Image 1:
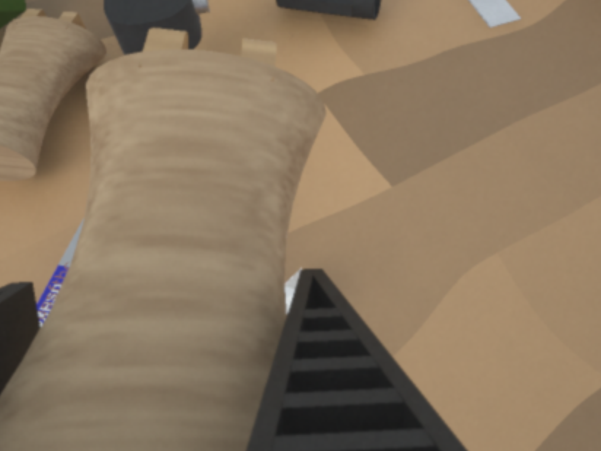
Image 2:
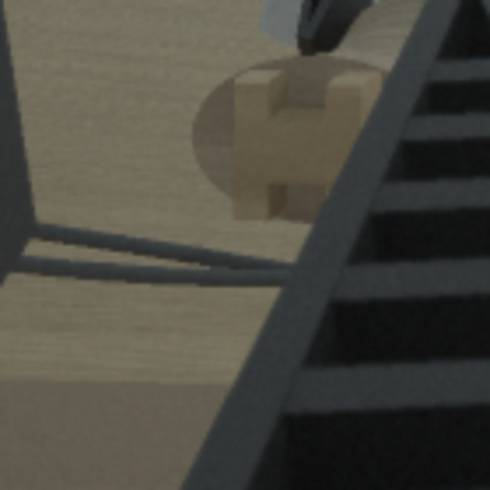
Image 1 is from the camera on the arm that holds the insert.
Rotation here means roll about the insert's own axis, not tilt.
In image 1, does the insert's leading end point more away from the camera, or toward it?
Away
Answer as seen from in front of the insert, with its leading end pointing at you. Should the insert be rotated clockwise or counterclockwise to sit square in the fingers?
Clockwise
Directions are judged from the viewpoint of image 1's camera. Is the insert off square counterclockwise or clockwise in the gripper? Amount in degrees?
Clockwise, 12°
